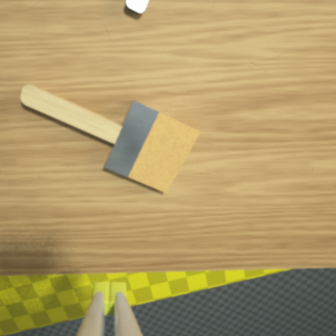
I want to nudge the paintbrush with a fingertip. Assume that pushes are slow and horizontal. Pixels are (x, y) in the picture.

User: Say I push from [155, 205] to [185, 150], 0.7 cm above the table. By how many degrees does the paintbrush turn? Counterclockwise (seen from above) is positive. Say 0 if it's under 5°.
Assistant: 27
